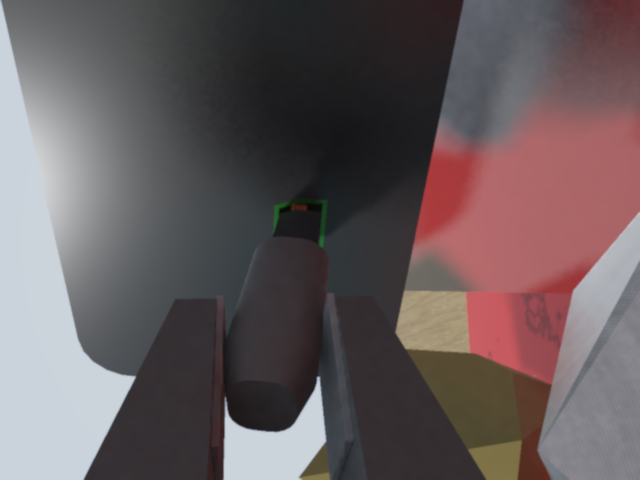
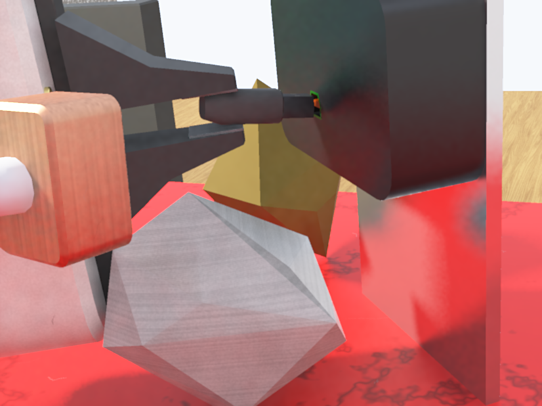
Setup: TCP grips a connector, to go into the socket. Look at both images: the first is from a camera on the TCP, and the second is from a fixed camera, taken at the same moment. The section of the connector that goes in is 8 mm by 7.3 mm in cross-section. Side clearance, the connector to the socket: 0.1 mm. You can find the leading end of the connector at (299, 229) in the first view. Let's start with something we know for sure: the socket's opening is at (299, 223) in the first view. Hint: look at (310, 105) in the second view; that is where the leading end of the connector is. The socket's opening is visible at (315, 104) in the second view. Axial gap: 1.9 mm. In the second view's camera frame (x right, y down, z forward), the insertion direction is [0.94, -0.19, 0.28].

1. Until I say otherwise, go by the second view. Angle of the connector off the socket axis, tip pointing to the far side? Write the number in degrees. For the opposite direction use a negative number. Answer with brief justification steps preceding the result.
If it were straight, the connector would be seen about 69° from end-on
It's seen about 67° from end-on
Its rear end leans 69 - 67 = 2° to the near side, so its tip points to the far side
So: +2
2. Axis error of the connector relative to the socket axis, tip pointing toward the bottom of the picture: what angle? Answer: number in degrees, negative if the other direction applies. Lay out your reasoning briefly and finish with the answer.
Tip at (310, 105)
30 mm back along its center line: (228, 106)
If it were straight, that would be at (228, 119)
The difference has a component of 12.5 px toward the top of the picture
At about 2.97 px/mm, that's 12.5 / 2.97 = 4.2 mm
Its rear end leans asin(4.2 / 30) = 8° that way, so its tip points toward the bottom of the picture
So: +8
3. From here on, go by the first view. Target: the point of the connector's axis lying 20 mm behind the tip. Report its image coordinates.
(284, 300)
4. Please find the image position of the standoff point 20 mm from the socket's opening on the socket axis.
(305, 294)
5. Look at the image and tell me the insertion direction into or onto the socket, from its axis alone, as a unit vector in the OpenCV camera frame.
[-0.07, -0.54, 0.84]
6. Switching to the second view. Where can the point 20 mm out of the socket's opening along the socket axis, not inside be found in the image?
(261, 113)
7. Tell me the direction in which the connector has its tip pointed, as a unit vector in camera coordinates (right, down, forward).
[0.94, -0.06, 0.34]
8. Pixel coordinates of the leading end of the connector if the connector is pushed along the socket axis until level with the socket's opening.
(315, 104)
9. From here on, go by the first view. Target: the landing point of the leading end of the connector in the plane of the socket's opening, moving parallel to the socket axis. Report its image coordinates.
(299, 223)
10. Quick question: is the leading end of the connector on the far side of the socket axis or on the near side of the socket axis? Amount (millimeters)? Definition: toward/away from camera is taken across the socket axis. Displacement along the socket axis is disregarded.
0.1 mm to the far side
